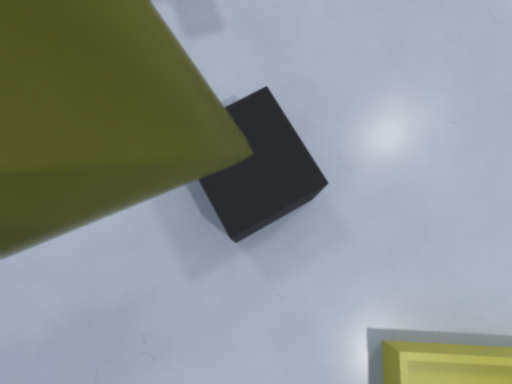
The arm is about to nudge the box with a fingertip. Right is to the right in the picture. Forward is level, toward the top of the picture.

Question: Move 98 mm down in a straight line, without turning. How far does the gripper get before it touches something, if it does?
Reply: About 58 mm
